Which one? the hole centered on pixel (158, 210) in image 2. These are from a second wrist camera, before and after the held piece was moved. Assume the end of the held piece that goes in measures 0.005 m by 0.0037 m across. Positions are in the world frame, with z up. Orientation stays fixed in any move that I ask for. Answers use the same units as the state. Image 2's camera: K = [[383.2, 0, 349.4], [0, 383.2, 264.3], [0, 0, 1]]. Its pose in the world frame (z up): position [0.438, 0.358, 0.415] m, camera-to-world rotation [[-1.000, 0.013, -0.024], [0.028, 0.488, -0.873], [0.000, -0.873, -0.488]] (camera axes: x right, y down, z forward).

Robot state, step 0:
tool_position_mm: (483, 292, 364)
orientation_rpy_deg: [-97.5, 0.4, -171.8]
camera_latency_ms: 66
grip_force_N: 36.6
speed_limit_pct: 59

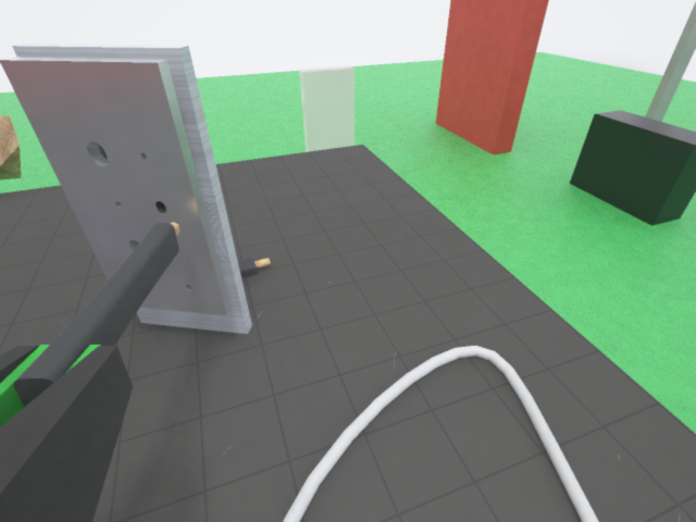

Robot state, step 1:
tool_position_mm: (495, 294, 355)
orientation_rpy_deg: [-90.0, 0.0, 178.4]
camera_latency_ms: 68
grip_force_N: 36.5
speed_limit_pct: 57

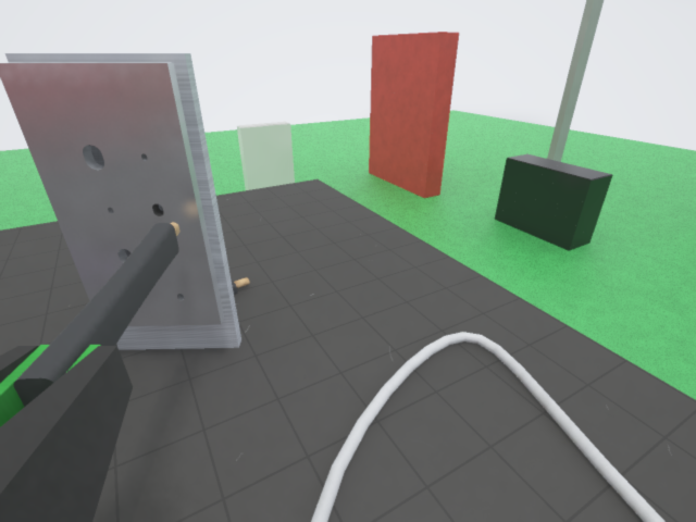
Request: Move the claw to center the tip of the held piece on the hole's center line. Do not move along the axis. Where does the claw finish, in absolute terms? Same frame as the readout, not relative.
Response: (503, 294, 360)
